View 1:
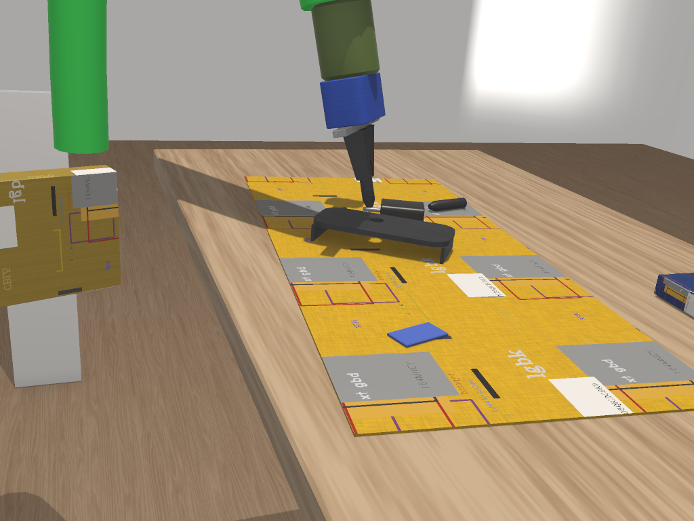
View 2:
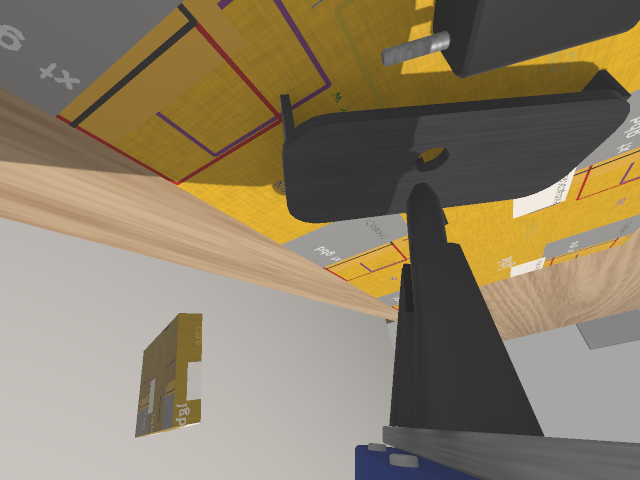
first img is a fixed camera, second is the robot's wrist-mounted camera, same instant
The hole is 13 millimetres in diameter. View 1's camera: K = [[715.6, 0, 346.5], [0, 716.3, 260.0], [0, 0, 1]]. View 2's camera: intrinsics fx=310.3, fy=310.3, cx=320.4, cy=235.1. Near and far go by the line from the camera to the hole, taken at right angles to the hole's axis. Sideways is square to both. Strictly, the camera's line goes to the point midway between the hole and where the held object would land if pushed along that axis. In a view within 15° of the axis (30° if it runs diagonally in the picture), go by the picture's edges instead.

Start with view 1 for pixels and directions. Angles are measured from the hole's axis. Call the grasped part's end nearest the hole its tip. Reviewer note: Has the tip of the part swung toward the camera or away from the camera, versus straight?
The tip has swung 5° toward the camera.
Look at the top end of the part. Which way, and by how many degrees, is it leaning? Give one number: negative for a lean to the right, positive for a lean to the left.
+13°
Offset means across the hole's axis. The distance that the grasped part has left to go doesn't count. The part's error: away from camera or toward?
Away from the camera.
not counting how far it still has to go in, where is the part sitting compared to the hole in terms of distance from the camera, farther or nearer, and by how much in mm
farther, 1 mm
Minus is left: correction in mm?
8 mm
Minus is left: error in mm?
-8 mm
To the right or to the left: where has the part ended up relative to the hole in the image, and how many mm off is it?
To the left, 8 mm
